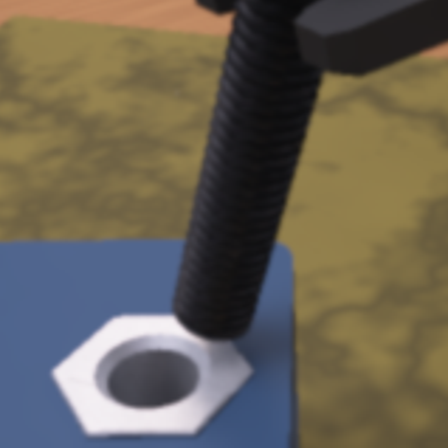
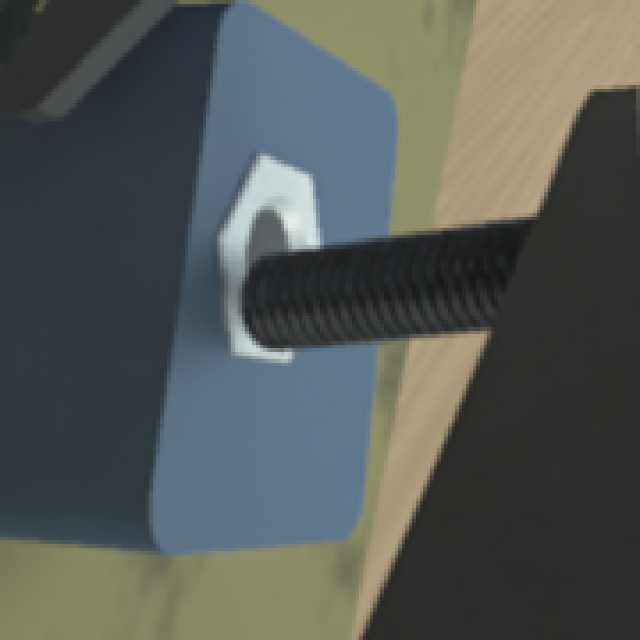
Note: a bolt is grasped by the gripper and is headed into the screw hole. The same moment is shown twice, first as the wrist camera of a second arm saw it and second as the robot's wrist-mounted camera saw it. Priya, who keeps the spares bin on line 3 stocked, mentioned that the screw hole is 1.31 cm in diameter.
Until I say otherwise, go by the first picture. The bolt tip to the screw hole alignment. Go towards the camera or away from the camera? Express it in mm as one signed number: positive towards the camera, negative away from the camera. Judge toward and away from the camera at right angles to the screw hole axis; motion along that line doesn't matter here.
4.9

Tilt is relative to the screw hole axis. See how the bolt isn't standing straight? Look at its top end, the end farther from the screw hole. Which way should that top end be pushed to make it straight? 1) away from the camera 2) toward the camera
1

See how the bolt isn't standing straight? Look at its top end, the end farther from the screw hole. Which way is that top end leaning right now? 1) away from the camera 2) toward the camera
2

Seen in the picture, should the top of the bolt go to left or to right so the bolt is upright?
left

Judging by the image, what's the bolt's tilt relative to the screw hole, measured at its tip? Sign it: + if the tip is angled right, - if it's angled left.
-14°

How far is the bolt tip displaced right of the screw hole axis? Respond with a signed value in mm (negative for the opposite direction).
9.3

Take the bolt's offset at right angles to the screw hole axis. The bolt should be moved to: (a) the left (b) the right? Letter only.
a
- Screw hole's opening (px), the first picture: (152, 369)
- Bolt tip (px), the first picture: (212, 314)
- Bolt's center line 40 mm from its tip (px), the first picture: (274, 66)
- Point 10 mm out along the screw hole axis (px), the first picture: (143, 313)
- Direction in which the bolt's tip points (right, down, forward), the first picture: [-0.24, 0.69, 0.68]
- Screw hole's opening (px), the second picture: (276, 258)
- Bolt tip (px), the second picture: (271, 303)
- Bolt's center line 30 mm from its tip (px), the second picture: (473, 278)
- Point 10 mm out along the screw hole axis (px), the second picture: (346, 259)
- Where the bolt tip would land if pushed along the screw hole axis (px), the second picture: (238, 302)
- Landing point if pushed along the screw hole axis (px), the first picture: (214, 339)

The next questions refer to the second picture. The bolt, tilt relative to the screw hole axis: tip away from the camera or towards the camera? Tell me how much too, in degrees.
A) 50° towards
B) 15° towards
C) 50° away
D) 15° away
D
